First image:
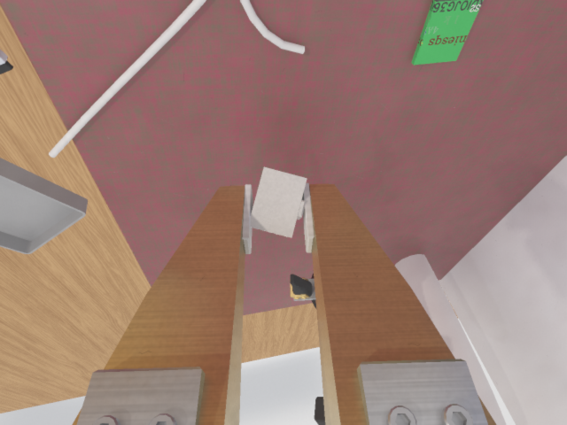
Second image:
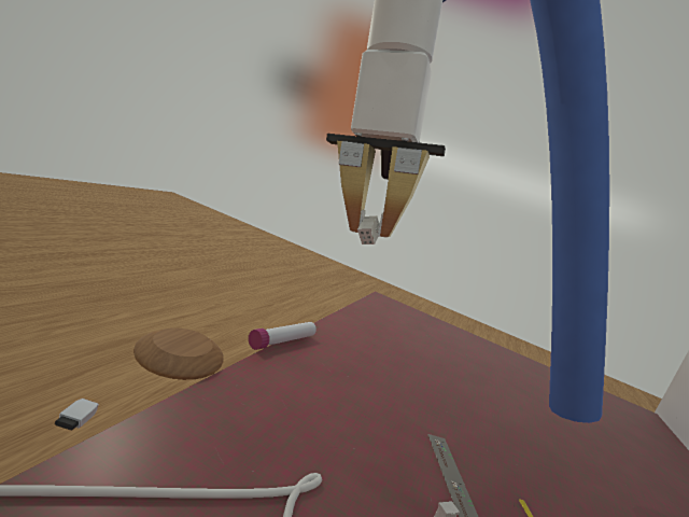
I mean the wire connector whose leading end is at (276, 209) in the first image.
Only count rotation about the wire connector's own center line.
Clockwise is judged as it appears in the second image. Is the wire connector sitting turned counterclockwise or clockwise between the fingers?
counterclockwise
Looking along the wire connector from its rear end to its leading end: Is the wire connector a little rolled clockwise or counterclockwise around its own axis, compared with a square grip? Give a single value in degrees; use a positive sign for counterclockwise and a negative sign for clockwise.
-15.9
